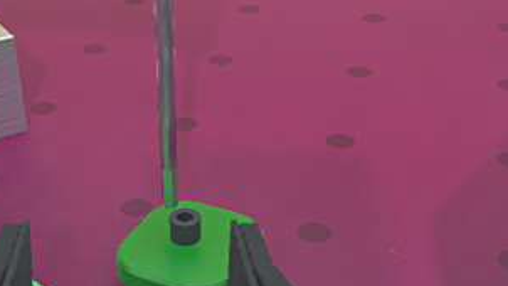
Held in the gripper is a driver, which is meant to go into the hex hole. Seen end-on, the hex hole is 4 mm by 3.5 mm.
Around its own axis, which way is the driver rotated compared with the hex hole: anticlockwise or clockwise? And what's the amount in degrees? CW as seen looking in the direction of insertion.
Unclear from this view: somewhere between 2° anticlockwise and 43° anticlockwise. I'd look again from closer, or from another side.

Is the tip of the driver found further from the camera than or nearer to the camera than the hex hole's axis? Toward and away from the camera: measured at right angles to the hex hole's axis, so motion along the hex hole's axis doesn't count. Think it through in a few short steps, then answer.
Leading end at [170, 205], hex hole at [184, 216]
Gap along the axis ≈ 0.2 mm
Pushed straight in, it lands at [170, 205]
Its miss has a component of 11.4 px further from the camera
Scale that way ≈ 2.57 px/mm
Offset = 11.4 / 2.57 = 4.4 mm
Final answer: Further

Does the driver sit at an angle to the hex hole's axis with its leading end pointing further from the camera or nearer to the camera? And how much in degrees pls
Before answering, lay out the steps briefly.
Leading end at [170, 205]
30 mm back along its center line: [166, 79]
If it were straight, that would be at [166, 79]
The difference has a component of 0.4 px further from the camera
At about 2.22 px/mm, that's 0.4 / 2.22 = 0.2 mm
Its rear end leans asin(0.2 / 30) = 0° that way
Final answer: 0°
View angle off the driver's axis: 57°
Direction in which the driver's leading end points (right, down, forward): [0.06, 0.79, 0.61]
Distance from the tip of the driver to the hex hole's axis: 5.4 mm
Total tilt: 0°
